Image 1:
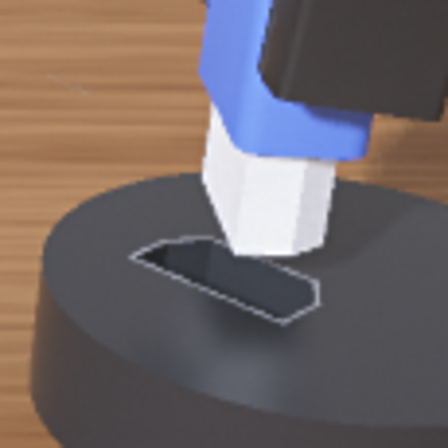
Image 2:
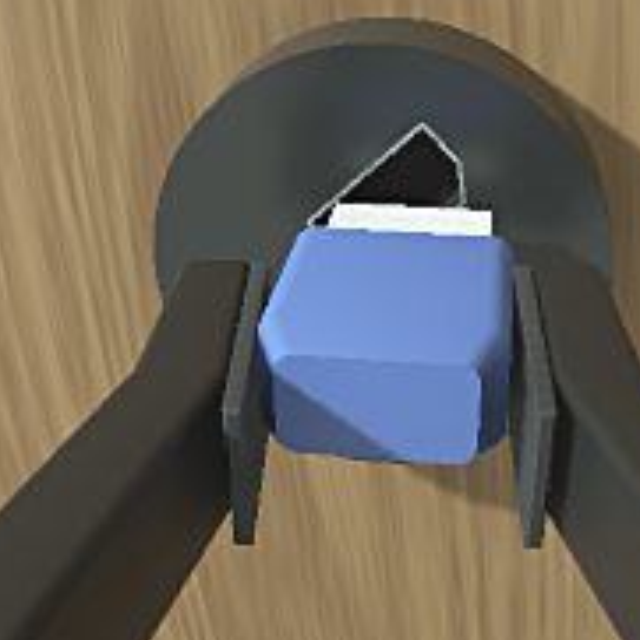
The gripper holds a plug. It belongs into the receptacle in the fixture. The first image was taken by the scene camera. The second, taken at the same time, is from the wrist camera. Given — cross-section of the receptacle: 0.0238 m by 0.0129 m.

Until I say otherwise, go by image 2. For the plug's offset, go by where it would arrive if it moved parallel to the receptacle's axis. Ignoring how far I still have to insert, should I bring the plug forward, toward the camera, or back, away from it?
I should bring it forward.
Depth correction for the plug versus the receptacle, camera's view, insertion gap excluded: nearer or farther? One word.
nearer
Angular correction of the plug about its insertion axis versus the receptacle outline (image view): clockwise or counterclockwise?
counterclockwise
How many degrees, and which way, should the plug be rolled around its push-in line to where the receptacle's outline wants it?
44.3° counterclockwise.
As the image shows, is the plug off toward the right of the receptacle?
Yes
